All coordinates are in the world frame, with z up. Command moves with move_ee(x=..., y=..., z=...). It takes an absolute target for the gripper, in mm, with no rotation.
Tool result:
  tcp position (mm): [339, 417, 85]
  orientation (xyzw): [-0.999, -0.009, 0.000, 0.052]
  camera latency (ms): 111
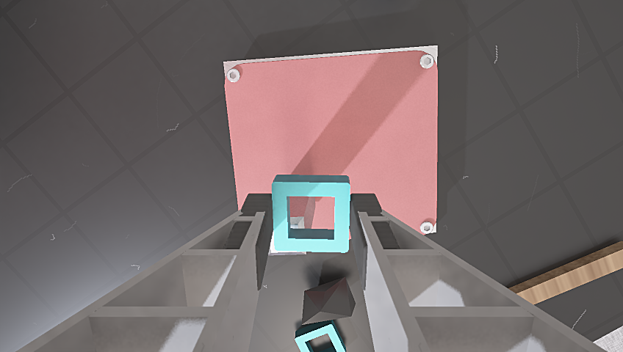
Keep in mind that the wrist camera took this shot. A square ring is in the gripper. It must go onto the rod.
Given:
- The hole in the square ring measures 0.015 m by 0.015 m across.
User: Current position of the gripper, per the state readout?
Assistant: [339, 417, 85]
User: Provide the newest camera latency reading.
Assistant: 111 ms
